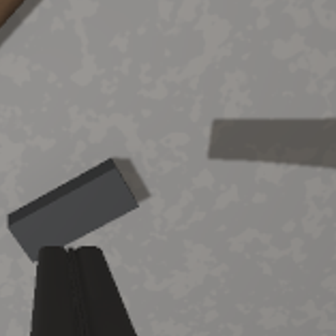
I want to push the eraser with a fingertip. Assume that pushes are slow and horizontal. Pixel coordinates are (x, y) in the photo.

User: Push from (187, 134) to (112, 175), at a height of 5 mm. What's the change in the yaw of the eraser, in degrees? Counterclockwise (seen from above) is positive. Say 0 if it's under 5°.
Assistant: 0
